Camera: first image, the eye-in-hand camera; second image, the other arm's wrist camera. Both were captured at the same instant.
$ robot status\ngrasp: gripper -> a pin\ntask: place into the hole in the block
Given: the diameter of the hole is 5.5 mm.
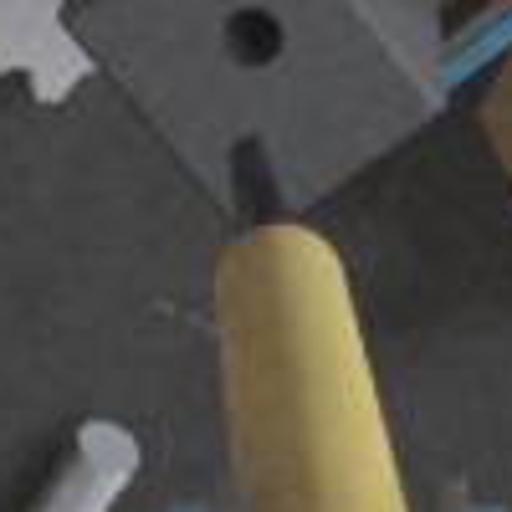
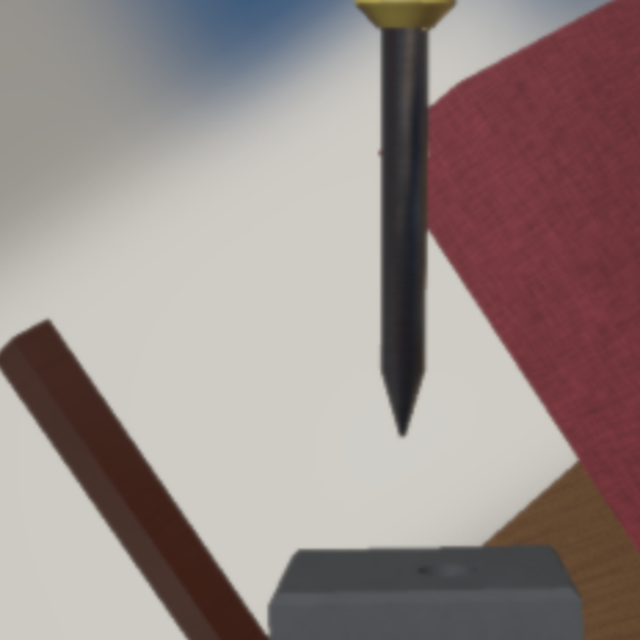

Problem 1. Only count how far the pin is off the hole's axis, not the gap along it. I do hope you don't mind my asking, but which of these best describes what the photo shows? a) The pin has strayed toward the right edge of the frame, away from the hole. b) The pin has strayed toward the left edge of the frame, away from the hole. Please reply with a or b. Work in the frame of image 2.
b

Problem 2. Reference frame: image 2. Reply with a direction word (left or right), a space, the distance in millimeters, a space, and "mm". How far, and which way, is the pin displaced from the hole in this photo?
left 4.0 mm

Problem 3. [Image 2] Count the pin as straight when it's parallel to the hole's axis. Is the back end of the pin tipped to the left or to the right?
right

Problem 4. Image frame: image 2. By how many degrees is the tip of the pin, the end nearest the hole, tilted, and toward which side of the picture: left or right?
2° to the left

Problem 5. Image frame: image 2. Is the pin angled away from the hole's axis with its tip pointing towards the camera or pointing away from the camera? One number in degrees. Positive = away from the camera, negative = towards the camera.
8

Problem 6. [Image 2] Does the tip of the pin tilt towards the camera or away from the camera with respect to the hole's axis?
away

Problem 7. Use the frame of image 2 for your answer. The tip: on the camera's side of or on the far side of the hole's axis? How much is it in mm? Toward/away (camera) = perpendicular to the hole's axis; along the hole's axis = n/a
2.6 mm to the far side

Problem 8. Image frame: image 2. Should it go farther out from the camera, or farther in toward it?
Farther in toward the camera, 2.6 mm.
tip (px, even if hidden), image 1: (250, 138)
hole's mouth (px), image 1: (251, 37)
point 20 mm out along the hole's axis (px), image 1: (242, 118)
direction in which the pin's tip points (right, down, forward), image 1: [-0.10, -0.21, 0.97]
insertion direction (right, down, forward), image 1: [-0.01, -0.31, 0.95]
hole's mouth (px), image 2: (447, 570)
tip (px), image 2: (402, 437)
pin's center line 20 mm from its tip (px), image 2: (403, 223)
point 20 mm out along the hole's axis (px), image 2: (443, 356)
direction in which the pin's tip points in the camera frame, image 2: [-0.01, 0.97, 0.24]
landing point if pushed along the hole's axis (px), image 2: (405, 565)
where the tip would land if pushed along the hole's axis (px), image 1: (255, 88)

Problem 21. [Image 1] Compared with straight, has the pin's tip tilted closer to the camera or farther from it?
Farther from the camera.

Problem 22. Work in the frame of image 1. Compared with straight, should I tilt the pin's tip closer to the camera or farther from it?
Closer to the camera.
